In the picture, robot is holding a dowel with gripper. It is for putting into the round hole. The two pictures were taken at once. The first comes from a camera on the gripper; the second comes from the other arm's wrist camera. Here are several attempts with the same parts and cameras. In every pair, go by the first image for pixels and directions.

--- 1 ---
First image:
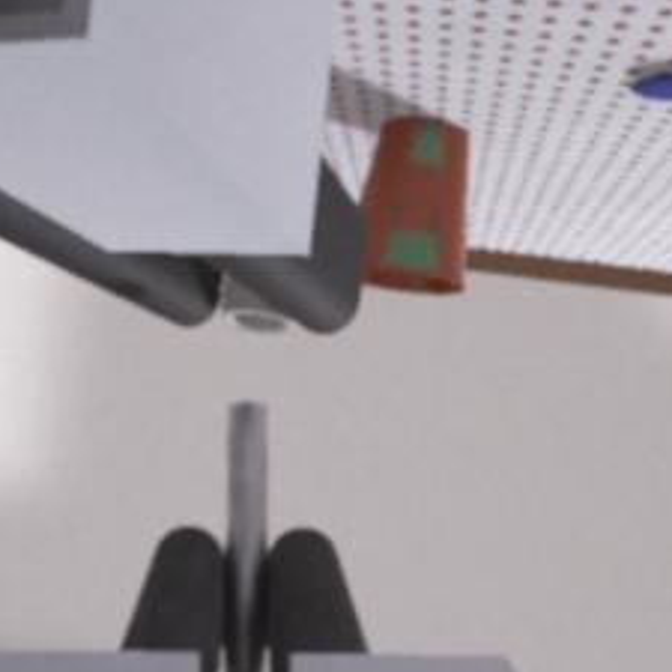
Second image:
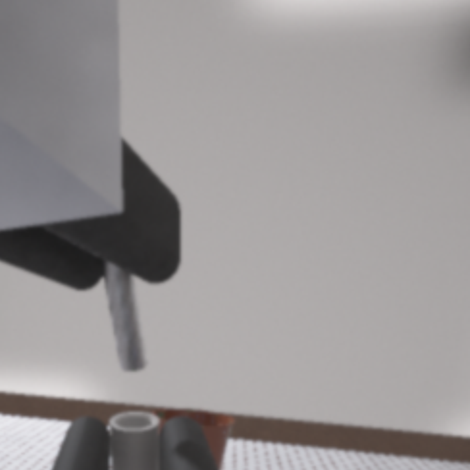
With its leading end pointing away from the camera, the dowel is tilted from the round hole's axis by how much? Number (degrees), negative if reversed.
5
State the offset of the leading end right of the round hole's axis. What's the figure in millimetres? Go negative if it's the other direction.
0.3
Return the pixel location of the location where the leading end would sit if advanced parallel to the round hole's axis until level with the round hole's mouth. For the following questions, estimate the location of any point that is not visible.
(258, 326)

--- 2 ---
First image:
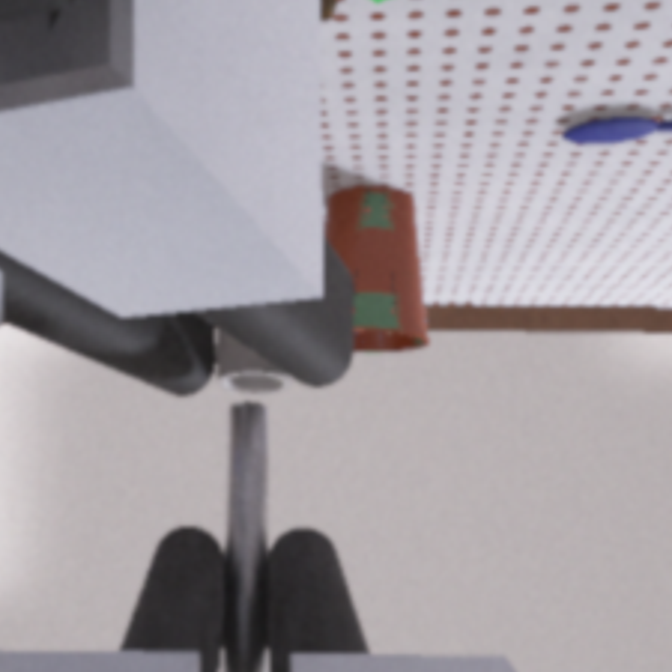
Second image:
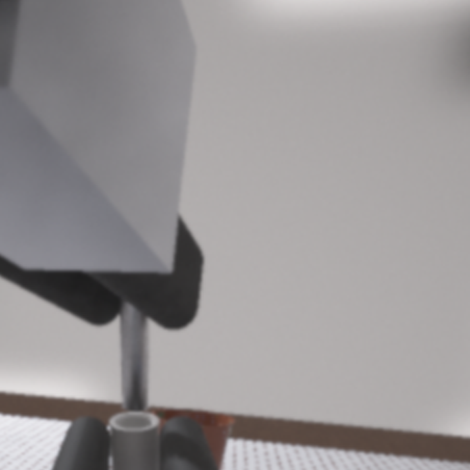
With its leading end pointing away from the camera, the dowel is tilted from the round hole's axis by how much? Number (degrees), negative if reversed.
0
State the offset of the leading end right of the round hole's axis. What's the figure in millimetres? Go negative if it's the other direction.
-1.0
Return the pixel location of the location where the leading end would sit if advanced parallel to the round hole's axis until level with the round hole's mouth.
(248, 382)

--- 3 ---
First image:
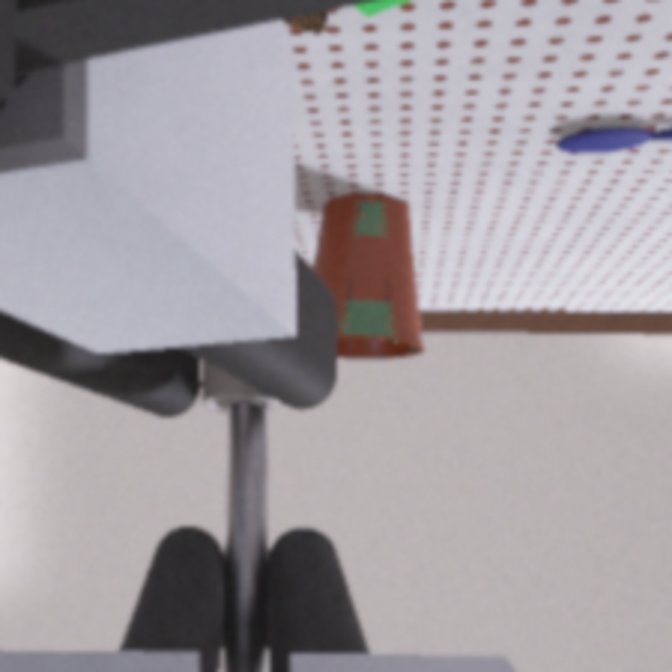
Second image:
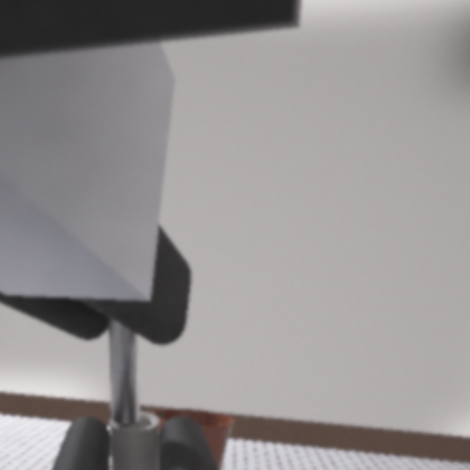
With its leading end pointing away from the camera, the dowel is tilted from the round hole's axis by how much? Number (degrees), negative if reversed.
0
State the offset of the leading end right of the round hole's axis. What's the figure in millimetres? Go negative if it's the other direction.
1.6
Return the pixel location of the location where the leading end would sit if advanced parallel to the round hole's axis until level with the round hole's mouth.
(248, 402)

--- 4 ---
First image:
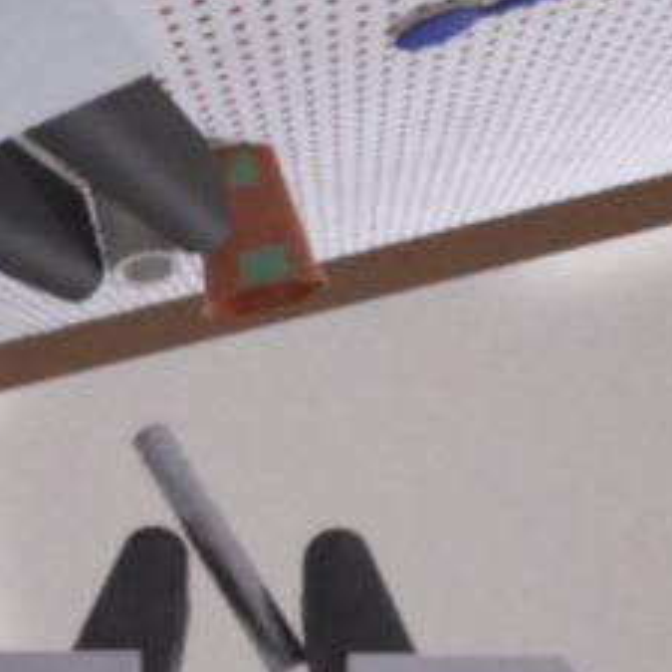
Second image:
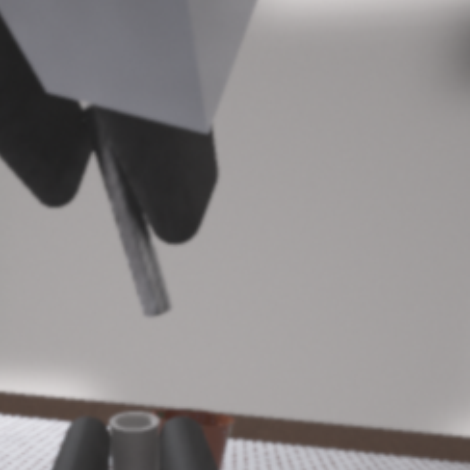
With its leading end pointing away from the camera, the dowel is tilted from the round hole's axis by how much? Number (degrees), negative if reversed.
2
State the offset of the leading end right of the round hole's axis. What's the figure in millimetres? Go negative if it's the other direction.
-7.1
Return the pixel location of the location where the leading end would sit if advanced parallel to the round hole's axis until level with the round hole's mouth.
(109, 281)
